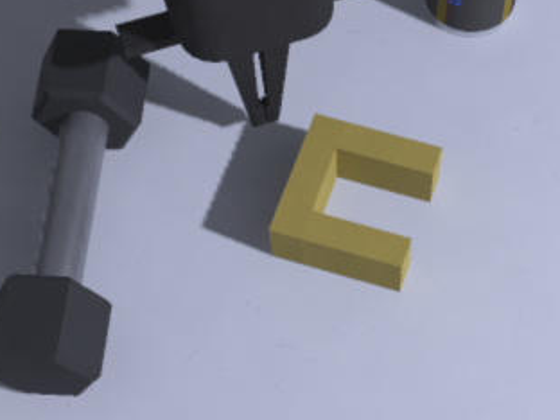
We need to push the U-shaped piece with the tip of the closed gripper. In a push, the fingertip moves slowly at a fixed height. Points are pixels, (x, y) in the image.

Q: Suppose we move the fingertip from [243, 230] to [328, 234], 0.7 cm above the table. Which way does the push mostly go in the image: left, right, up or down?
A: right

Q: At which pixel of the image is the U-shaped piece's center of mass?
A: [346, 199]

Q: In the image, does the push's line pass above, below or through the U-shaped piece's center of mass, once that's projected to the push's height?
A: Below it

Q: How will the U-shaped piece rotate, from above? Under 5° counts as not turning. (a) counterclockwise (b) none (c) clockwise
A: a
